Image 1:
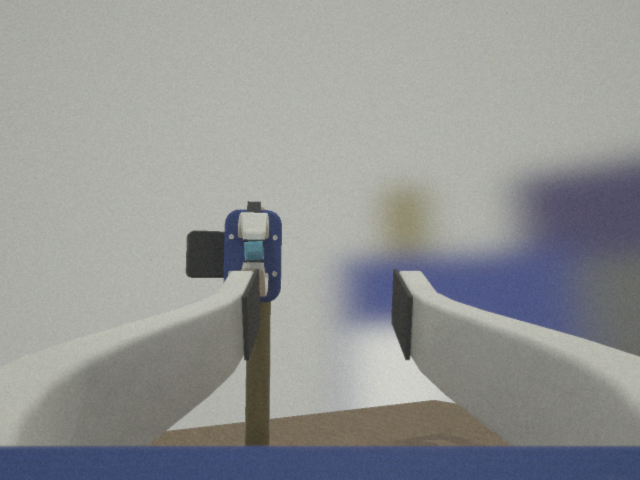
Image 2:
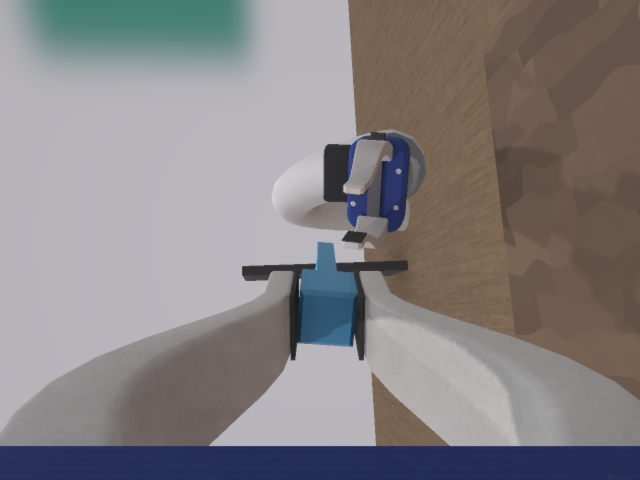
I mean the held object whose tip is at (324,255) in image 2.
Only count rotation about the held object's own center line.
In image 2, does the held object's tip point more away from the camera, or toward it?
away
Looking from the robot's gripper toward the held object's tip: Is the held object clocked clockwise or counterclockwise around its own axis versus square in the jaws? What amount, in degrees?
4° clockwise
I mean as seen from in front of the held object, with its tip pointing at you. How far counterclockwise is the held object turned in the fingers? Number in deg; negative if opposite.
+4
